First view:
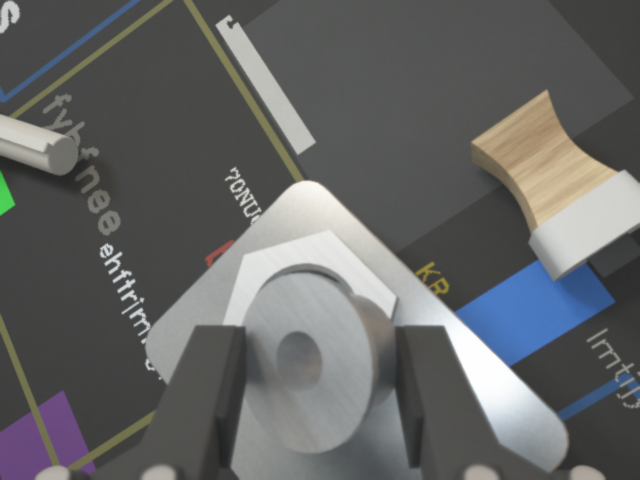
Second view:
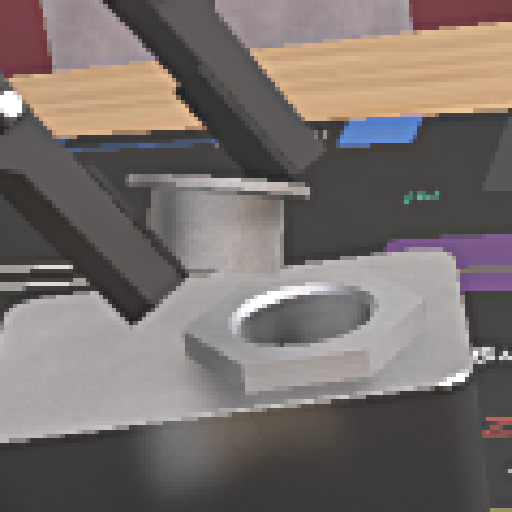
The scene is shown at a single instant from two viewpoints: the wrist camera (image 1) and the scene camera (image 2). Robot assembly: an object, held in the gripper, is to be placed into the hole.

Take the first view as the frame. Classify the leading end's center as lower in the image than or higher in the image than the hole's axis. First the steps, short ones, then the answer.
Leading end at (350, 352), hole at (303, 321)
Gap along the axis ≈ 13.7 mm
Pushed straight in, it lands at (362, 353)
Its miss has a component of 32.7 px down in the image
Scale that way ≈ 4.02 px/mm
Offset = 32.7 / 4.02 = 8.1 mm
So: lower
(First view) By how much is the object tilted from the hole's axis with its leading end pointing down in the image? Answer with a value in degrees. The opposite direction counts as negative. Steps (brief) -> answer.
Leading end at (350, 352)
10 mm back along its center line: (322, 357)
If it were straight, that would be at (340, 351)
The difference has a component of 5.5 px down in the image
At about 4.84 px/mm, that's 5.5 / 4.84 = 1.1 mm
Its tail end leans asin(1.1 / 10) = 6° that way, so its leading end points up in the image
So: -6
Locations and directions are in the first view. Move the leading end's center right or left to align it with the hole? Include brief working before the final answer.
Leading end at (350, 352), hole at (303, 321)
Gap along the axis ≈ 13.7 mm
Pushed straight in, it lands at (362, 353)
Its miss has a component of 58.2 px right
Scale that way ≈ 3.86 px/mm
Offset = 58.2 / 3.86 = 15.1 mm
So: left
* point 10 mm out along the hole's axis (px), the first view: (291, 318)
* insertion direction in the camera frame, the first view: [0.26, 0.19, 0.95]
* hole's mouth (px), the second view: (303, 314)
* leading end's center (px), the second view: (212, 271)
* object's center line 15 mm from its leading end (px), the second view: (217, 194)
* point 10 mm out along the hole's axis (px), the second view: (297, 268)
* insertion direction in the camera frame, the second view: [0.13, 0.91, 0.39]
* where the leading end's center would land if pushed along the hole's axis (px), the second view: (222, 335)
